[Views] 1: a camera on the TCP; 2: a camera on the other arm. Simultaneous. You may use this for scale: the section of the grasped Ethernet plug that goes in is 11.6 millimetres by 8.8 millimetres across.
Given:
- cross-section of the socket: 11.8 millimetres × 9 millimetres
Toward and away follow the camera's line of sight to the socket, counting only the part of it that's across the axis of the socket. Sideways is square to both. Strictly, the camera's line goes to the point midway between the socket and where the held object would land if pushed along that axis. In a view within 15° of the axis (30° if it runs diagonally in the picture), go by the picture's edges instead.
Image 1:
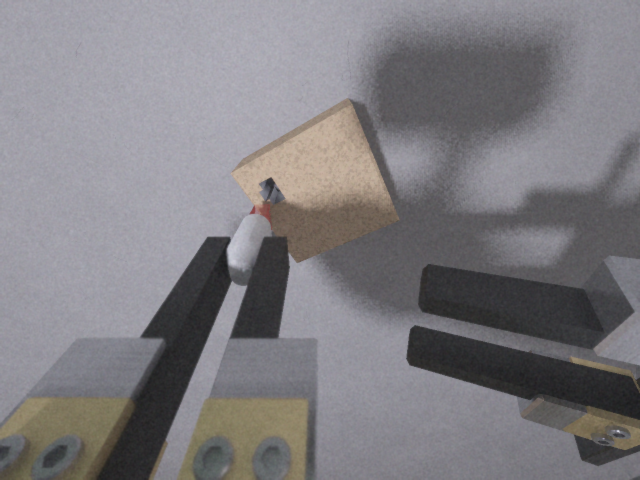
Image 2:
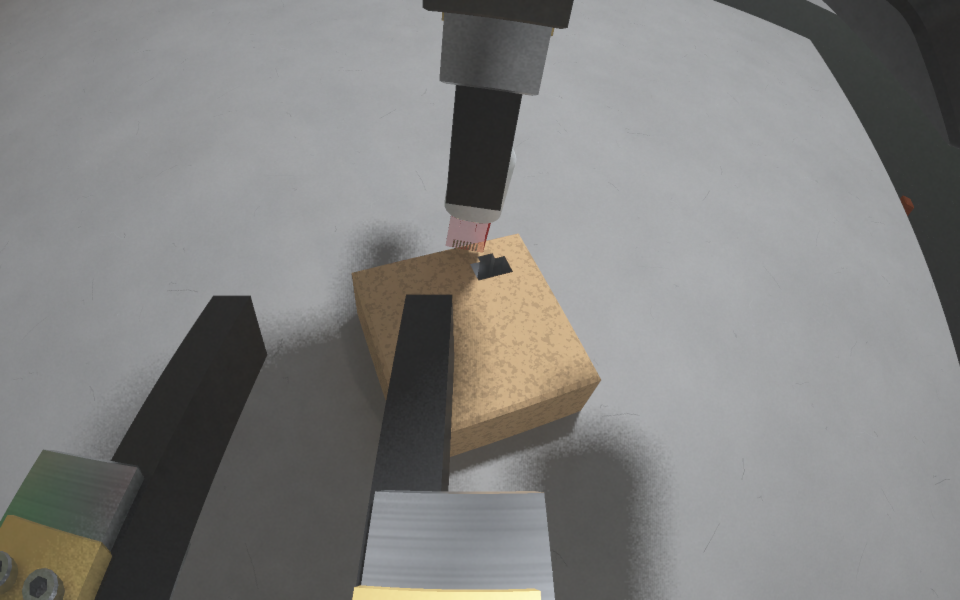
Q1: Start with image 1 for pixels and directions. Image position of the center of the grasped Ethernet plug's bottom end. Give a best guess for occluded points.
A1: [263, 216]
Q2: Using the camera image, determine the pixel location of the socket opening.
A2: [272, 191]
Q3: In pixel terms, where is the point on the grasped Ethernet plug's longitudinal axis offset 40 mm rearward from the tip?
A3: [242, 270]
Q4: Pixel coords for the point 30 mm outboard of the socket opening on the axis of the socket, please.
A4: [258, 225]
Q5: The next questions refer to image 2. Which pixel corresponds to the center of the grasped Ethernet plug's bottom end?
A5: [465, 241]
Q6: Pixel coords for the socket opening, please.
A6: [491, 268]
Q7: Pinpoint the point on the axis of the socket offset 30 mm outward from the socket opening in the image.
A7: [505, 198]
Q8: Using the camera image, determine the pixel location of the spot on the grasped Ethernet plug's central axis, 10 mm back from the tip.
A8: [470, 220]
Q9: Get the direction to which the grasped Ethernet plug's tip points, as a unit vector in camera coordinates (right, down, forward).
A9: [-0.15, 0.55, 0.82]
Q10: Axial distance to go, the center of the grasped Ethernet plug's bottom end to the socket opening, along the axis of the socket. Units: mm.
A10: 6.0 mm
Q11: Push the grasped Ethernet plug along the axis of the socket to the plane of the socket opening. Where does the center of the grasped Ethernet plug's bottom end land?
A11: [463, 254]
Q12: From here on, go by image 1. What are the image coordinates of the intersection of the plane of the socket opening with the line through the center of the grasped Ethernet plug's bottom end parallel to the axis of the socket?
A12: [266, 209]
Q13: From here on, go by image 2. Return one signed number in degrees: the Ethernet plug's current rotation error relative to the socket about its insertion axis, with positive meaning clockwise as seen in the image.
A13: 27
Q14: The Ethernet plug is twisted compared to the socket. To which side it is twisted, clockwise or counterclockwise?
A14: Clockwise
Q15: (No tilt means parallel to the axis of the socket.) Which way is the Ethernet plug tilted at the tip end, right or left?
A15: Left
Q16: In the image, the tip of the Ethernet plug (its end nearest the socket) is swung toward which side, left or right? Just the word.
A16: left
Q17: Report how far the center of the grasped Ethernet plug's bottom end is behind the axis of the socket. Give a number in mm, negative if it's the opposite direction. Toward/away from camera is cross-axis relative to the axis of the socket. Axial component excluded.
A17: 3.7
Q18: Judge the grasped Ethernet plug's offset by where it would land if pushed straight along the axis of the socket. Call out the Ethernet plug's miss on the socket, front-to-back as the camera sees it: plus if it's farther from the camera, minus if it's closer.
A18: +3.7 mm
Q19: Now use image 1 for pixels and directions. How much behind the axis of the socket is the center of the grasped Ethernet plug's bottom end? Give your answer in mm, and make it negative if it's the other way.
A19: 10.1
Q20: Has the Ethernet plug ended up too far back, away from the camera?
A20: Yes
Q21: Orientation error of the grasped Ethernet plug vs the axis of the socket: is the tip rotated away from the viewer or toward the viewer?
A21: Away
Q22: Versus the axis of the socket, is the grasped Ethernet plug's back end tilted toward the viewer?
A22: Yes
